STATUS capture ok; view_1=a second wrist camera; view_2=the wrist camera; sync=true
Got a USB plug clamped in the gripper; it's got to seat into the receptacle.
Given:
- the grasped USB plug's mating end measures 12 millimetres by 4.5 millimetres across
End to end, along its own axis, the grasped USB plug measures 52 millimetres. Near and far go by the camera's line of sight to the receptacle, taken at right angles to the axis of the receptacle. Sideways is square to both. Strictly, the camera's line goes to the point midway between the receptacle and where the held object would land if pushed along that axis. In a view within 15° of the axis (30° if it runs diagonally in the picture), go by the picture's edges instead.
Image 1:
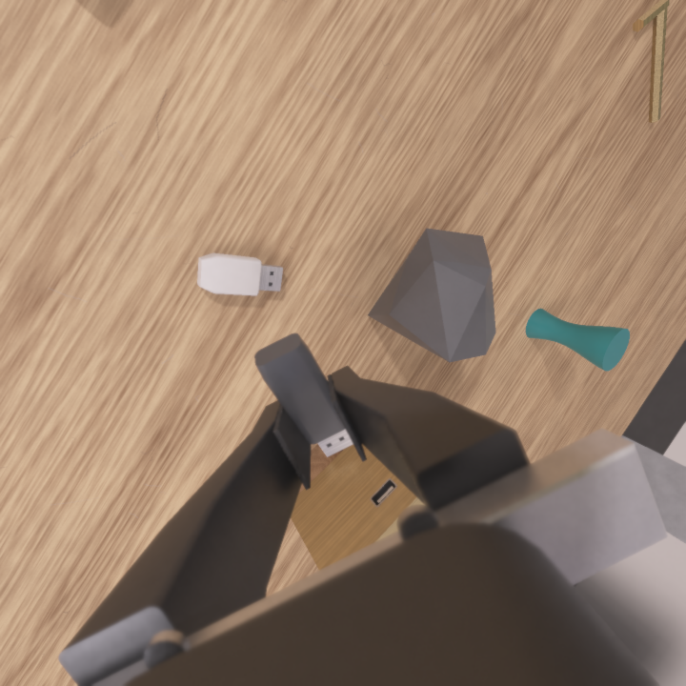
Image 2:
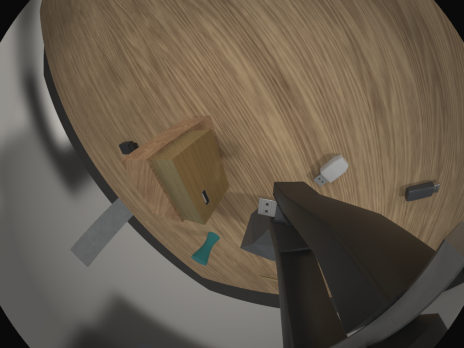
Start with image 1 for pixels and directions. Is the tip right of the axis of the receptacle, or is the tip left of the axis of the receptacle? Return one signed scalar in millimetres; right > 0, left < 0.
0
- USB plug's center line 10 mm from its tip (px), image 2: [274, 207]
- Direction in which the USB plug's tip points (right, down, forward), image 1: [0.37, 0.74, 0.56]
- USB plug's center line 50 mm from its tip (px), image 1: [280, 353]
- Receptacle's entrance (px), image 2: [205, 197]
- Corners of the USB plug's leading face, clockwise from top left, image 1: [324, 449], [351, 435], [354, 443], [327, 457]
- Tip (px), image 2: [259, 204]

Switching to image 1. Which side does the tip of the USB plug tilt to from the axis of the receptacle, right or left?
Left

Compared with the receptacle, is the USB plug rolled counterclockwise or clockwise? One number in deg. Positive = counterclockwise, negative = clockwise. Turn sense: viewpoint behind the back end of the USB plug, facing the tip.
-17

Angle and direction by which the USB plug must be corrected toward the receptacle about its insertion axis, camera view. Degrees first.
17° counterclockwise
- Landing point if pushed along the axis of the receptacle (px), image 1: [383, 492]

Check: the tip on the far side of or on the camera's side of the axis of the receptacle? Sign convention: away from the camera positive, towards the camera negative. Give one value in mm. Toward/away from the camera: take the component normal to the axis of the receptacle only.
0
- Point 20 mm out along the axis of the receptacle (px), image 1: [365, 473]
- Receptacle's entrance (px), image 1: [383, 492]
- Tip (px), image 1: [339, 446]
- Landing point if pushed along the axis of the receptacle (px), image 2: [205, 197]
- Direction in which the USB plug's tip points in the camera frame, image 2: [-0.91, -0.14, 0.39]

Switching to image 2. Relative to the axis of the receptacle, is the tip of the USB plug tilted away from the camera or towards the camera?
Towards

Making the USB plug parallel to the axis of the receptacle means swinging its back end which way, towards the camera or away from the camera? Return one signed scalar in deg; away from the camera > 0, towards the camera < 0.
-6
